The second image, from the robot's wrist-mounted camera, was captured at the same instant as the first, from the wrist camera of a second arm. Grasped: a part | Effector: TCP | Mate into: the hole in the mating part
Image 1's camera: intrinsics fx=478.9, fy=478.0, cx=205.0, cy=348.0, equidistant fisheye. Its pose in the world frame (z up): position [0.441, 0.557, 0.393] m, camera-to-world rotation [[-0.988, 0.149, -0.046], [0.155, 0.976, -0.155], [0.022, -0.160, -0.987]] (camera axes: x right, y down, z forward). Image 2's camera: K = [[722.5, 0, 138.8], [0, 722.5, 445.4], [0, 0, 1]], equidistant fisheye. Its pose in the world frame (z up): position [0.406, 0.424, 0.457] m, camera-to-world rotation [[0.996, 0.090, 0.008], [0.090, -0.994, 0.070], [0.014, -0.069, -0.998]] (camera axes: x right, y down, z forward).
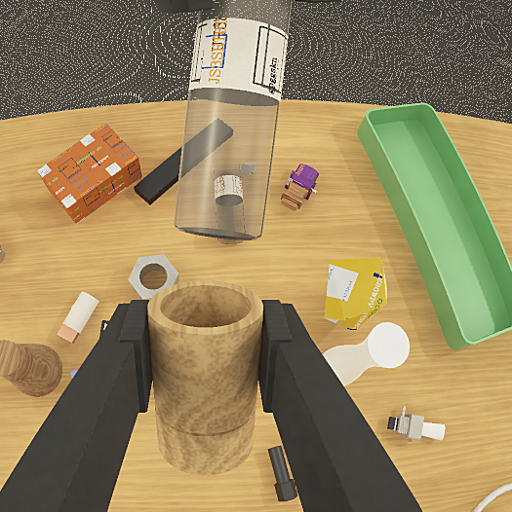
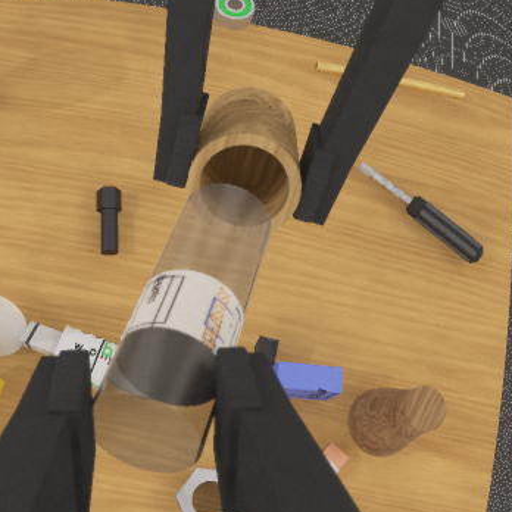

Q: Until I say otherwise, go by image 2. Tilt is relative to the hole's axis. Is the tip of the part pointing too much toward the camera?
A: Yes
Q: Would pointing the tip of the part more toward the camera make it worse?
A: Yes
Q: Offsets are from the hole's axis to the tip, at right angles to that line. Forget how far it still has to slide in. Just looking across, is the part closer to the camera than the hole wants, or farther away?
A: farther away
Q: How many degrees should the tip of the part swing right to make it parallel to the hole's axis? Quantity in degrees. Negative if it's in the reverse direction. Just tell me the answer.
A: -8
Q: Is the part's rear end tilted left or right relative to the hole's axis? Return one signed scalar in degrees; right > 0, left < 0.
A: -8
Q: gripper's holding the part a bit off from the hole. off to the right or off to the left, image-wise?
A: to the left
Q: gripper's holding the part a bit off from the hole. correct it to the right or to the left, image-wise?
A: to the right
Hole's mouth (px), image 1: (205, 304)
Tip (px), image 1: (217, 233)
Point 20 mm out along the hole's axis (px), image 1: (205, 243)
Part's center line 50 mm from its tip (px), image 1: (238, 65)
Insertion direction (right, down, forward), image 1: [0.00, 0.84, 0.54]
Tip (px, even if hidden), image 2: (227, 219)
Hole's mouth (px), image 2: (244, 186)
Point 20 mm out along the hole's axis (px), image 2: (242, 212)
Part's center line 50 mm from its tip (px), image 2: (181, 337)
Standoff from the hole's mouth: 22.4 mm
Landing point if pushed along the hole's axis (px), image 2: (231, 190)
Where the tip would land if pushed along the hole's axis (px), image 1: (216, 301)
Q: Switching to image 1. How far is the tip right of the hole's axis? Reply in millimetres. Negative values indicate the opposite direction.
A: 3.5
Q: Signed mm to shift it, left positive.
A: 3.5 mm
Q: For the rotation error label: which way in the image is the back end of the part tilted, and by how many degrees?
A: Right, 6°
